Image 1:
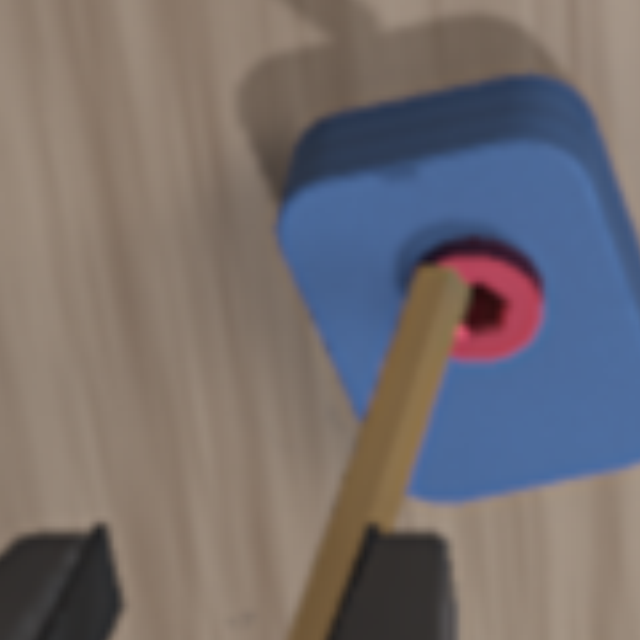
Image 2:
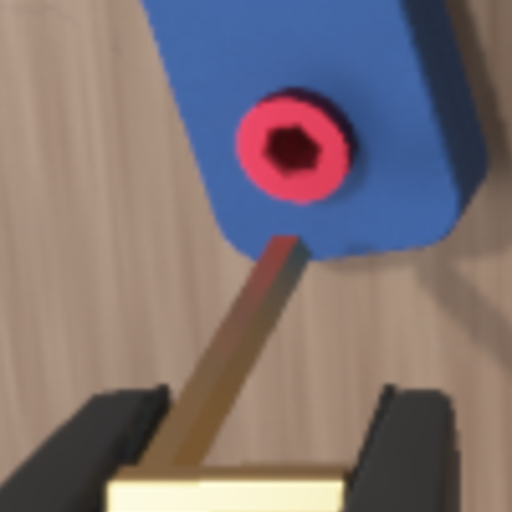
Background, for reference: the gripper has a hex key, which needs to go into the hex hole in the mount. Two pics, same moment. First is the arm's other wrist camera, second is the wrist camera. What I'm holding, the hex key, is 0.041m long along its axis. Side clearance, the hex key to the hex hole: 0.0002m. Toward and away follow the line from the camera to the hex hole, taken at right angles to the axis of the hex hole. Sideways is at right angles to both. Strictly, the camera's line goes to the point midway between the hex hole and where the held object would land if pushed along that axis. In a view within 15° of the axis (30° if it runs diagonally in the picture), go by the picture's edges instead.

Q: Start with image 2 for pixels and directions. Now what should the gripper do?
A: Tilt the hex key's back end 4° left and 8° away from the camera, pivoting on its tip. Turn it 11° counterclockwise, as seen from its back end. Shift the hex key 5.3 mm left and 4.9 mm towards the camera. Then slide it straight in.
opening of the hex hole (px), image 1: (473, 310)
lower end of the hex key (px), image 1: (440, 284)
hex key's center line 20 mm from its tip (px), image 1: (370, 495)
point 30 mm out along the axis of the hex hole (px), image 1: (434, 609)
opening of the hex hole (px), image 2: (291, 151)
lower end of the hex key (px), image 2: (288, 253)
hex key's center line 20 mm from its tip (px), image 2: (225, 366)
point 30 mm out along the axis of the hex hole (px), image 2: (141, 329)
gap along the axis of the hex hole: 5.6 mm
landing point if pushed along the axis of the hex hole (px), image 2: (311, 223)
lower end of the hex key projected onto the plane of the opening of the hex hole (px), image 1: (447, 235)
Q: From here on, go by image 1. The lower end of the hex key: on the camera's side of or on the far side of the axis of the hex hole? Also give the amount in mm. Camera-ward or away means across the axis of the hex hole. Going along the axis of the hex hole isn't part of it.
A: 6.7 mm to the camera's side
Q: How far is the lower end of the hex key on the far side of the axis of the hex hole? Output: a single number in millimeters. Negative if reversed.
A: -6.7
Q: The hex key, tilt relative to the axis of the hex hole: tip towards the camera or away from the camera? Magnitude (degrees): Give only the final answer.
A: 5° towards
